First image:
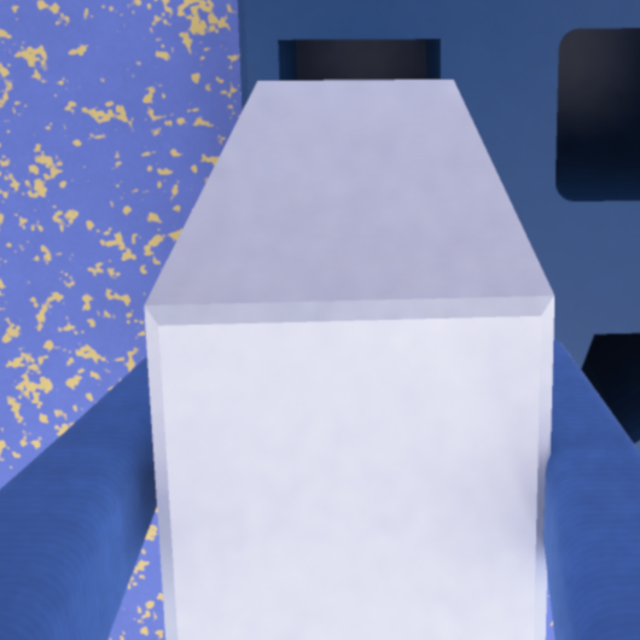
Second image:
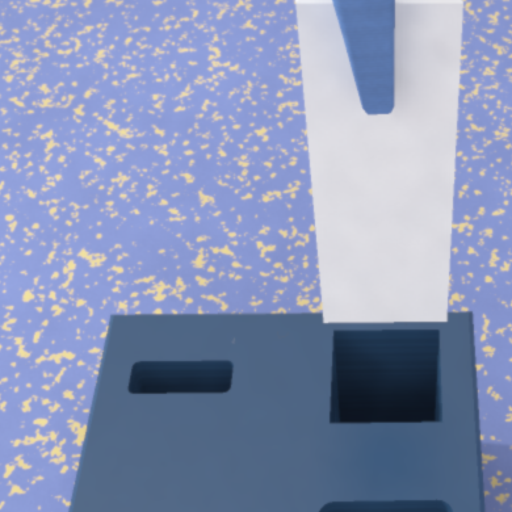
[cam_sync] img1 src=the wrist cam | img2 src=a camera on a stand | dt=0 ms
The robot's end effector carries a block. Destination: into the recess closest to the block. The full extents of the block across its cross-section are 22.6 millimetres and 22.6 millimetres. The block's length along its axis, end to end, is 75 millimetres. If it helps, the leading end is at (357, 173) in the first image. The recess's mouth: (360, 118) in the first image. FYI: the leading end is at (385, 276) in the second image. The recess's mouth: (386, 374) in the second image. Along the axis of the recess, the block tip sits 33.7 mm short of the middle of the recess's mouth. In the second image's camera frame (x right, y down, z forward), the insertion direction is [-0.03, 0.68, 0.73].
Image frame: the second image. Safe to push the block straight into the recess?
Yes. It's lined up and straight, so guide it straight in.
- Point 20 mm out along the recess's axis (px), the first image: (360, 148)
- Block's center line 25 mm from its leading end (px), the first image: (357, 234)
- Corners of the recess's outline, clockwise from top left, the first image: (277, 39), (440, 38), (440, 194), (283, 197)
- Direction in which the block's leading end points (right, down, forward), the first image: [-0.08, -0.25, 0.97]
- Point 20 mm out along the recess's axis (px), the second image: (385, 319)
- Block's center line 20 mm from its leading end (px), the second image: (384, 207)
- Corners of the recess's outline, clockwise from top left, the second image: (333, 330), (439, 329), (442, 422), (329, 423)
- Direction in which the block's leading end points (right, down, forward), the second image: [-0.03, 0.68, 0.73]
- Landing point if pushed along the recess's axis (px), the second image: (386, 373)
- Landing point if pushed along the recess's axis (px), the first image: (359, 118)
